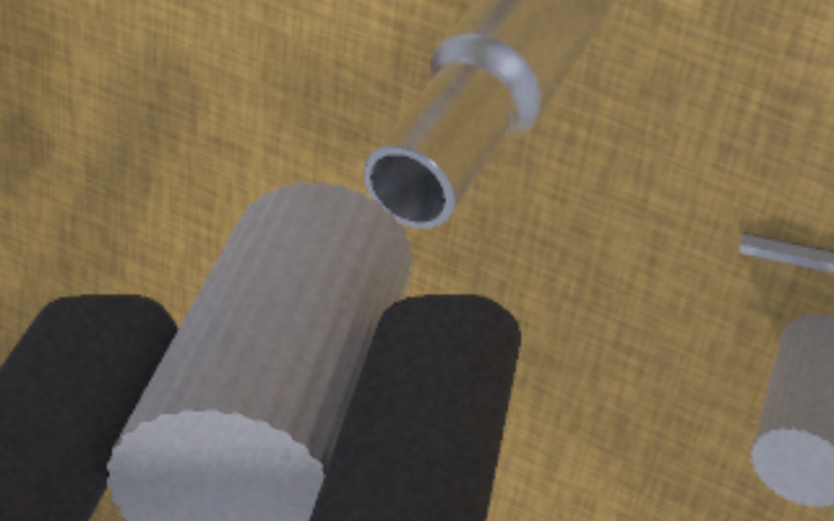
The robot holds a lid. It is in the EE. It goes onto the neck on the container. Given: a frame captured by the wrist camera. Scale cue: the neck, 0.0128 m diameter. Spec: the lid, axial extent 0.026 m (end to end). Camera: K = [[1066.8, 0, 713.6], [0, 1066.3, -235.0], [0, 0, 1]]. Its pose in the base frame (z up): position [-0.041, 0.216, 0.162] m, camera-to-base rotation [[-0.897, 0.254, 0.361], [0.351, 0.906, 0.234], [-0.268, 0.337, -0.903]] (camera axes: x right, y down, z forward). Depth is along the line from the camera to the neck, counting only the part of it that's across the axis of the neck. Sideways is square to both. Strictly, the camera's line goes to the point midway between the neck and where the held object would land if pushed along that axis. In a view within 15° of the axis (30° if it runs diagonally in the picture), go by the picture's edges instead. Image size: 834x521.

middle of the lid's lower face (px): (324, 252)
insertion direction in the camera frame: [0.27, -0.34, 0.90]
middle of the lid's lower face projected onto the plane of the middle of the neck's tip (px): (413, 139)

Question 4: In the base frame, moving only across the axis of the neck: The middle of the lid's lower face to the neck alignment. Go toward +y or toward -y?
+y

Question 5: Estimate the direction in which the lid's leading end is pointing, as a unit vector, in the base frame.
[0.25, -0.10, -0.96]

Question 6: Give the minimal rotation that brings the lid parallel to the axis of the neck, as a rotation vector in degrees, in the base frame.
[6, 14, 0]

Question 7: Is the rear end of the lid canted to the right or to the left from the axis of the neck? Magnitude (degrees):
right, 13°

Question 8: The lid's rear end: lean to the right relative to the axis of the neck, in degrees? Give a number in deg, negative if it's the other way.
13

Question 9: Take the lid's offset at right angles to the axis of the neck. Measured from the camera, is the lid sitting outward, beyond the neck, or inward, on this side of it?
Inward

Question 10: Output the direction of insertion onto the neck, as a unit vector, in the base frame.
[0.00, 0.00, -1.00]

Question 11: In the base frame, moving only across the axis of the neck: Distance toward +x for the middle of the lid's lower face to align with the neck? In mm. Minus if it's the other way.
4.5
